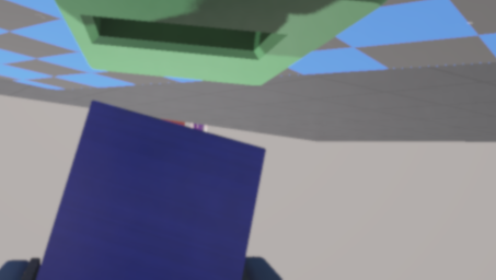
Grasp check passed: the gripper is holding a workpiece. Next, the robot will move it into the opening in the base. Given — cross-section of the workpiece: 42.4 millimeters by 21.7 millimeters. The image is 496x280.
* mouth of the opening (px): (178, 39)
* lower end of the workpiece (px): (174, 126)
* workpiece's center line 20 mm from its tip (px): (154, 207)
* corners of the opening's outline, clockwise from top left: (89, 17), (276, 36), (253, 57), (98, 42)
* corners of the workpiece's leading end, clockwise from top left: (91, 99), (266, 148), (246, 150), (99, 109)
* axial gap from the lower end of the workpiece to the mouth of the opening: 21.4 mm
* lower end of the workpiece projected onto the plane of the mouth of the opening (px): (181, 46)
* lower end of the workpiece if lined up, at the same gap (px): (172, 124)
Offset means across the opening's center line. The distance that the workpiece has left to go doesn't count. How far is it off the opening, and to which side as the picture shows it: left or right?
0.7 mm to the right
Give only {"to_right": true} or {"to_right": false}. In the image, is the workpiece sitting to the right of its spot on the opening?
{"to_right": true}
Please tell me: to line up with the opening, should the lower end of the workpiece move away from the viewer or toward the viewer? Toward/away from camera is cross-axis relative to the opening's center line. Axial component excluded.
toward
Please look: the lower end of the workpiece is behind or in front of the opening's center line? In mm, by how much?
6.9 mm behind
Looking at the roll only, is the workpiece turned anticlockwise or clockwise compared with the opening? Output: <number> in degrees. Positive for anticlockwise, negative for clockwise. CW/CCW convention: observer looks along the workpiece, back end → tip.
0.0
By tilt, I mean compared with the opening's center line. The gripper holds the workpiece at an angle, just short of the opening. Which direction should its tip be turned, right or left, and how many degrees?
Left, 9.8 degrees
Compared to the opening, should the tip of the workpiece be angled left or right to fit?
Left.
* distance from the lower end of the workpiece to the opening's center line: 7.0 mm
